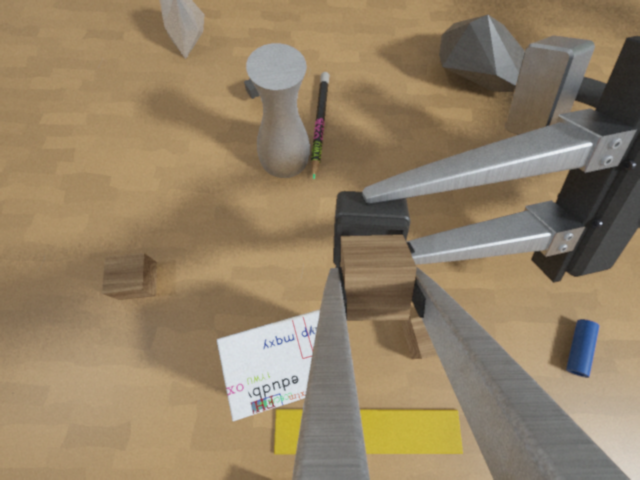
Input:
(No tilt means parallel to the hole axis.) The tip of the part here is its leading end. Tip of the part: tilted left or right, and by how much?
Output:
Left by 7°
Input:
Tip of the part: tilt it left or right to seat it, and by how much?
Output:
Right by 7°
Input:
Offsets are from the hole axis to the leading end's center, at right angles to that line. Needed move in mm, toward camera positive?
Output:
-4.5 mm
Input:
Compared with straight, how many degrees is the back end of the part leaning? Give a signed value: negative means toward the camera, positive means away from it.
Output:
-9°
